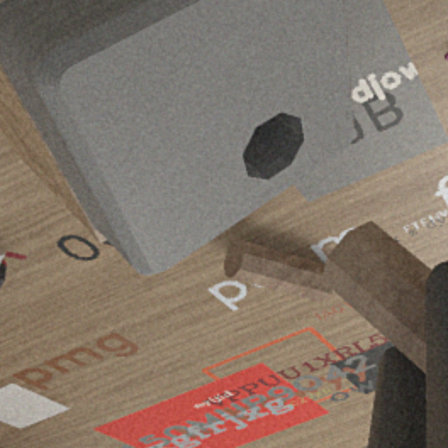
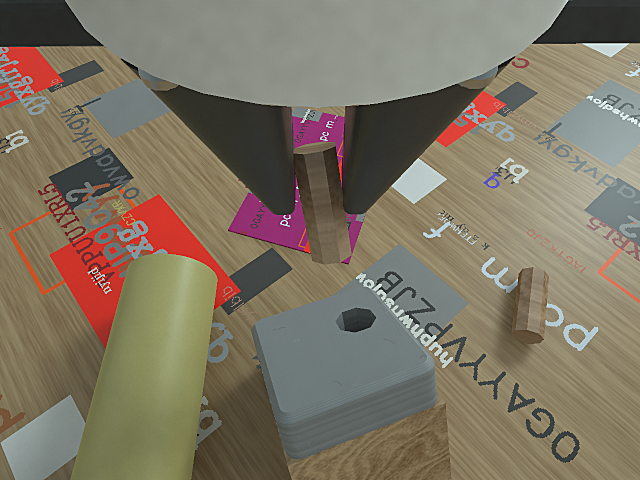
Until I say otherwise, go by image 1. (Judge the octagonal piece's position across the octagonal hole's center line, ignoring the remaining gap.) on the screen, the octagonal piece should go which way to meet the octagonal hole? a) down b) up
b
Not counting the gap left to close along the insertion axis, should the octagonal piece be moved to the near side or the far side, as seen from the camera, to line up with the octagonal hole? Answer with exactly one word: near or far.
far
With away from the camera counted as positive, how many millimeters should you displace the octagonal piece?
8.2 mm
